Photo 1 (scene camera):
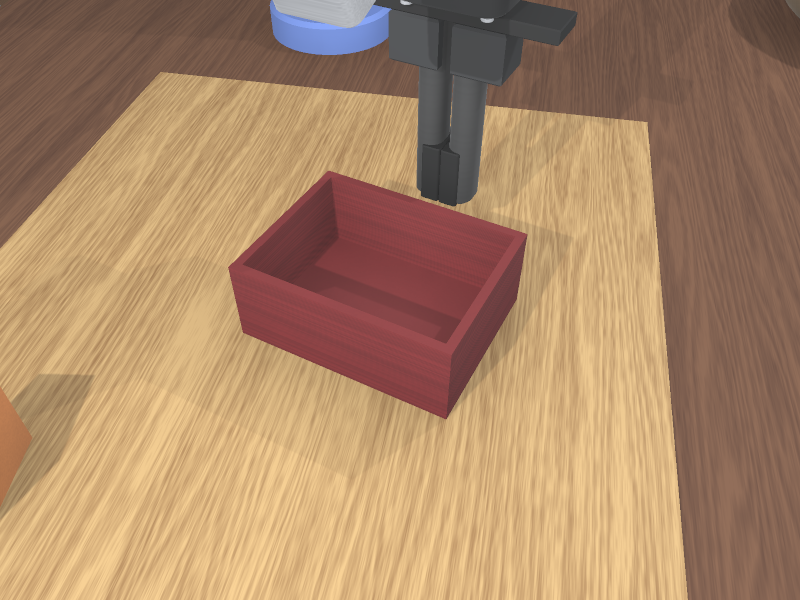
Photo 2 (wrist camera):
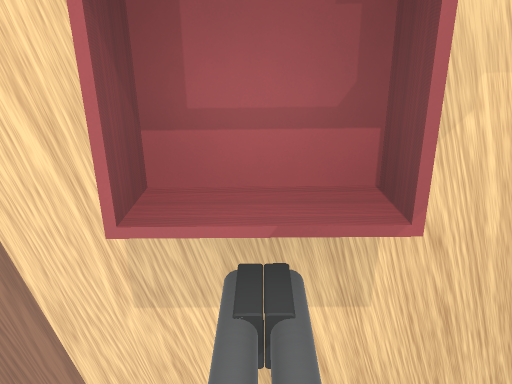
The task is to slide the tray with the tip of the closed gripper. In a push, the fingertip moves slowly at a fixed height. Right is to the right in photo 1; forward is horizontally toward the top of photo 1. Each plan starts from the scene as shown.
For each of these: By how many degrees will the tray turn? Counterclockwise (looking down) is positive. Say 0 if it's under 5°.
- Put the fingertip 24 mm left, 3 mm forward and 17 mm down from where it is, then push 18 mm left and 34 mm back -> 16
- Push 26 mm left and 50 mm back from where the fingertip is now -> 0
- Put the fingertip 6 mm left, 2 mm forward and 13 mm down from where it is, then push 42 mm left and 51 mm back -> 24
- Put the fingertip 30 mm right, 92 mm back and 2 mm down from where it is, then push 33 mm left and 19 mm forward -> 0
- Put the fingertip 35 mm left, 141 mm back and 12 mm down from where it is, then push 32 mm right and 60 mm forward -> 26
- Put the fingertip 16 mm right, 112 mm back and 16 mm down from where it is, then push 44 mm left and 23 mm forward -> -23
